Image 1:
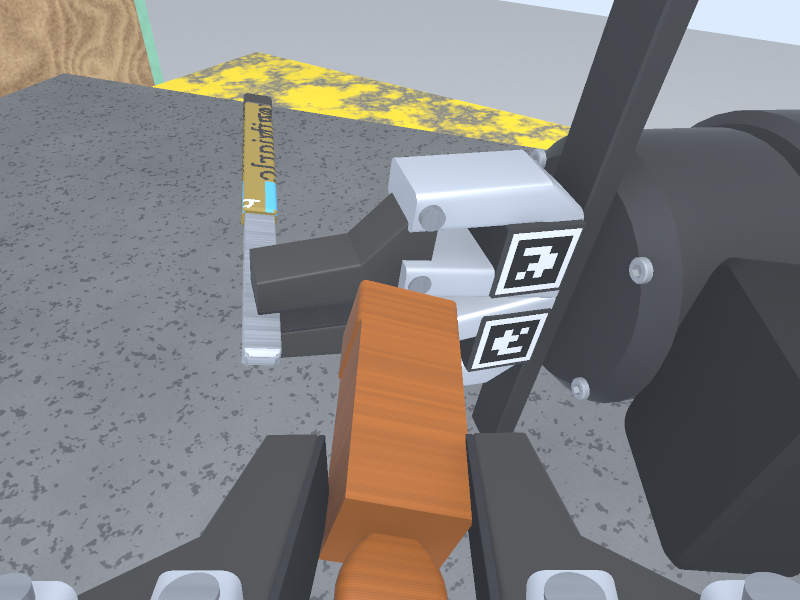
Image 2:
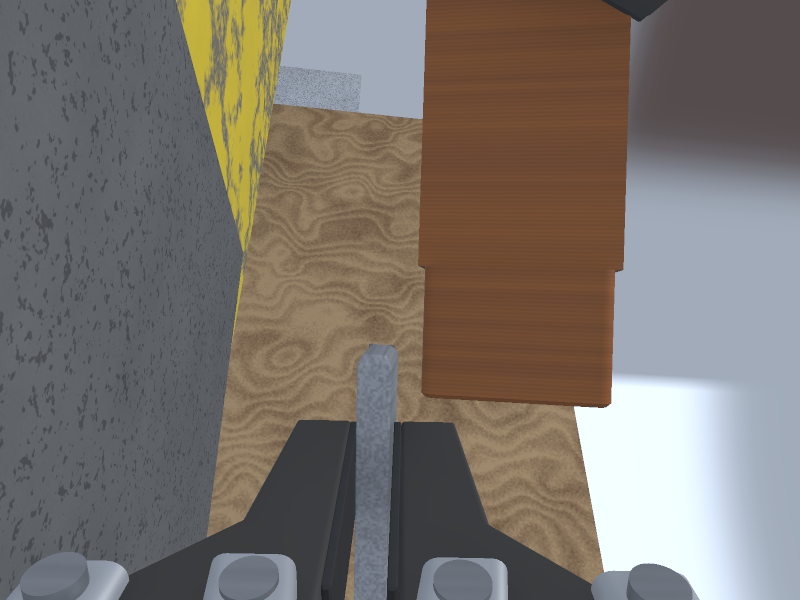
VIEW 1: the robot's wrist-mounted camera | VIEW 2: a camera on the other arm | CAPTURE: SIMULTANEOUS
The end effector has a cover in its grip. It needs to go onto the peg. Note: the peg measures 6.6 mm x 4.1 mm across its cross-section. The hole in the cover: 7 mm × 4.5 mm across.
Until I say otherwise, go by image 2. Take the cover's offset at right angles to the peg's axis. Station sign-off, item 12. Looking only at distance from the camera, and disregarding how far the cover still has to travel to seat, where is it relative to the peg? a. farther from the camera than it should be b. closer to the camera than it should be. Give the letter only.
b
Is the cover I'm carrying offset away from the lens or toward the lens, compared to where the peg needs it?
It's offset toward the lens.
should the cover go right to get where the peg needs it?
no
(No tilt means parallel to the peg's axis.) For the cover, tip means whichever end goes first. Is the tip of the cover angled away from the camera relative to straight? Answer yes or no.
no
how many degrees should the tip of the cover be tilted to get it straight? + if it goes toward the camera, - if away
-11°
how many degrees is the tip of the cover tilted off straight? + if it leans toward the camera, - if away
+11°
